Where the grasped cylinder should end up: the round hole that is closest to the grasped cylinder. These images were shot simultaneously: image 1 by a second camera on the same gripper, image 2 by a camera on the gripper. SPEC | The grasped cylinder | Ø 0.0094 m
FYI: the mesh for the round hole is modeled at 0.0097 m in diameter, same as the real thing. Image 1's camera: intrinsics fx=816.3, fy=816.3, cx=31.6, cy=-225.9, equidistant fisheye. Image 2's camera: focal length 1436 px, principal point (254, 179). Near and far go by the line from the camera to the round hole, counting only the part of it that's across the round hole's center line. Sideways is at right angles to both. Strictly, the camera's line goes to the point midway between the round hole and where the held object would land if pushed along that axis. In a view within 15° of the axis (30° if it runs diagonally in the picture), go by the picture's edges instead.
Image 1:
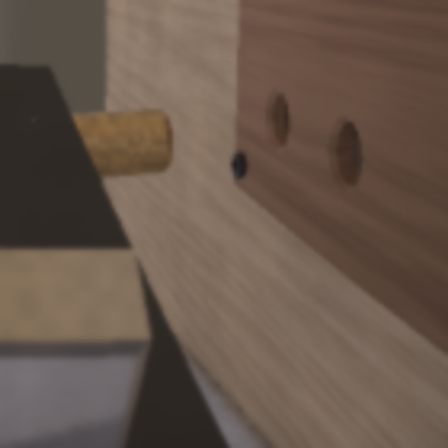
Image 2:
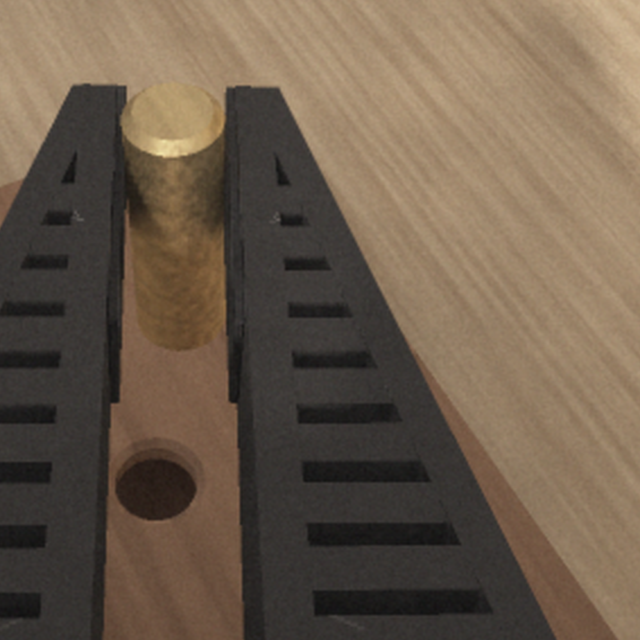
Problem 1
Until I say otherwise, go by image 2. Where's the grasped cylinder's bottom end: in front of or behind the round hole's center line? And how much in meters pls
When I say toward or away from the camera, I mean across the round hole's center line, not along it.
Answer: 0.0039 m behind
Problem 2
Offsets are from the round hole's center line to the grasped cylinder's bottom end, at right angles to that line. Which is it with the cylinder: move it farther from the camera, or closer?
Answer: Move it closer to the camera, 3.9 mm.
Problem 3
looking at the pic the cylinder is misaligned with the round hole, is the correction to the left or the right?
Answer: to the left
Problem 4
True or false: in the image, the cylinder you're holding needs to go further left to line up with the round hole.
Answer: True
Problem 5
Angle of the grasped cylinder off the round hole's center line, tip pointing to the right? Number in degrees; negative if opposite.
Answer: 2
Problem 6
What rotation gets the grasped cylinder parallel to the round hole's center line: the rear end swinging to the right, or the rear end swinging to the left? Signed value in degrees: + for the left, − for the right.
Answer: -2
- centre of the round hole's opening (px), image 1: (344, 154)
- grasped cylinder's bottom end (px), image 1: (167, 140)
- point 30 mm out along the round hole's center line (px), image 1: (145, 172)
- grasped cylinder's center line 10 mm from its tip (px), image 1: (96, 145)
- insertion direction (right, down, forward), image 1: [1.00, 0.03, 0.07]
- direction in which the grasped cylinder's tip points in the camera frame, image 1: [1.00, -0.01, 0.06]
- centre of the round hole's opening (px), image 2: (156, 479)
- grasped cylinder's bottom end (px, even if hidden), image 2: (181, 320)
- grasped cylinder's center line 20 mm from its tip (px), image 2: (176, 196)
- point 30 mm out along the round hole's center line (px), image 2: (156, 329)
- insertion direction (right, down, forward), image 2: [-0.05, 0.67, 0.74]
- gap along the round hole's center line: 0.0264 m
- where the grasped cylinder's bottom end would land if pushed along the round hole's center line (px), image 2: (178, 451)
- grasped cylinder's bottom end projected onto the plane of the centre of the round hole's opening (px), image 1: (339, 125)
